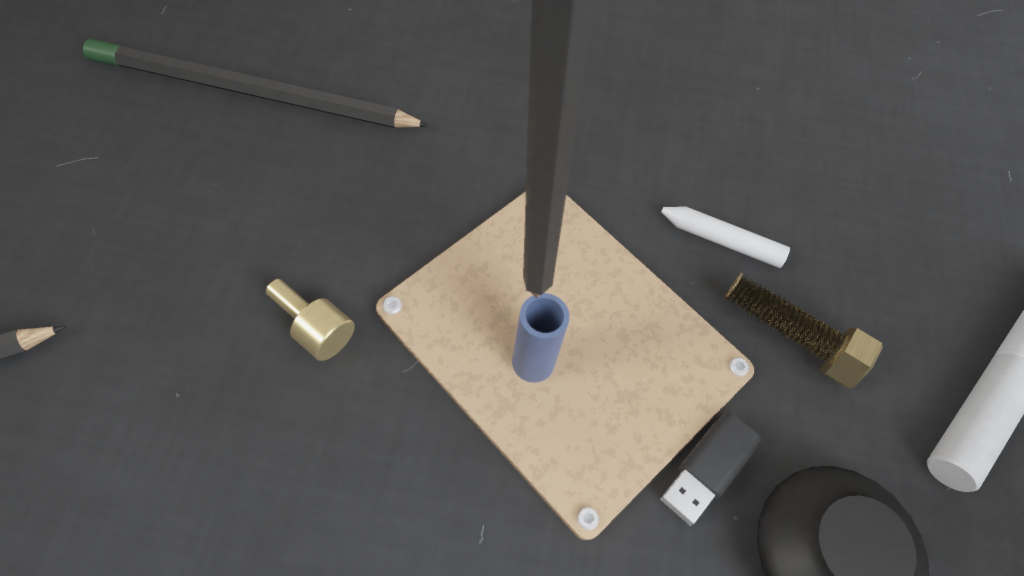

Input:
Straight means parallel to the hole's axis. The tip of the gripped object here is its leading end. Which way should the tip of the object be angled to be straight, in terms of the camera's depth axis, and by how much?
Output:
Toward the camera, 8°
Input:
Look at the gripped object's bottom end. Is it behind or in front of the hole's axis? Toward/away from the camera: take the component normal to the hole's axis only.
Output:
behind
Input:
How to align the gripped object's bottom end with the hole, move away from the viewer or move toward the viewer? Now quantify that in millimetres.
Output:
4 mm toward
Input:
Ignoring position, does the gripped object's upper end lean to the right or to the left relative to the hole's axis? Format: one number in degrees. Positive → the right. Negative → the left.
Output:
-2
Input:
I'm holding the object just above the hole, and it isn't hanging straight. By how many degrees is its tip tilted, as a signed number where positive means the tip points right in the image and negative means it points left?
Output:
2°
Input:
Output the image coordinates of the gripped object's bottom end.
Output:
[536, 296]
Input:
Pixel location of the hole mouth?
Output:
[544, 315]
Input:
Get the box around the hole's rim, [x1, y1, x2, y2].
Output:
[525, 298, 563, 333]
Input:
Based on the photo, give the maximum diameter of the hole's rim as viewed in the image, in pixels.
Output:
39
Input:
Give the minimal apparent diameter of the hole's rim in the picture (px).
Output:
35
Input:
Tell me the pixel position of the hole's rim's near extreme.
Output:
[541, 332]
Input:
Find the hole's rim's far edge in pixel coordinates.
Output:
[548, 298]
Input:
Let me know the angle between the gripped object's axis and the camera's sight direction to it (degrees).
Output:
19
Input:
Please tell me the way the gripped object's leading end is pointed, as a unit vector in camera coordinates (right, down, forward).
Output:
[0.00, 0.34, 0.94]
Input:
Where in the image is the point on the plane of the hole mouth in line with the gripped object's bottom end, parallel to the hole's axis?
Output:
[535, 300]
